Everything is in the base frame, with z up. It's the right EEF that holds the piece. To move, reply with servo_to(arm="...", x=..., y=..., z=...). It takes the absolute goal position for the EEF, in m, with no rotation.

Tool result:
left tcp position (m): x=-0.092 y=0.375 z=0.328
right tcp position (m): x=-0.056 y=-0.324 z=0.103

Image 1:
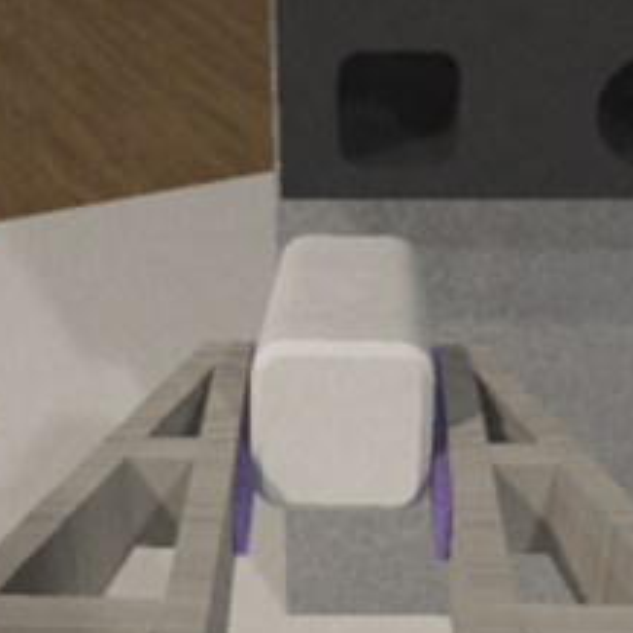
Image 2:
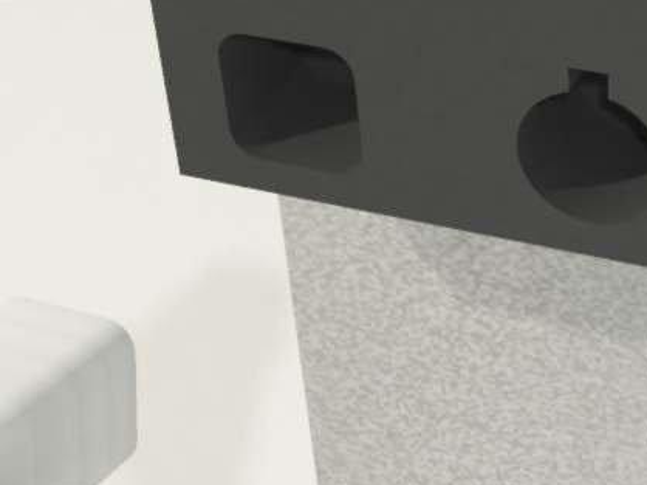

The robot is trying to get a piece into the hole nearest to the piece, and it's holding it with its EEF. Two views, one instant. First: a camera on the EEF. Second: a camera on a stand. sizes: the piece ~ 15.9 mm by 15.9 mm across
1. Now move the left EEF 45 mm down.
servo_to(arm="left", x=-0.092, y=0.375, z=0.283)
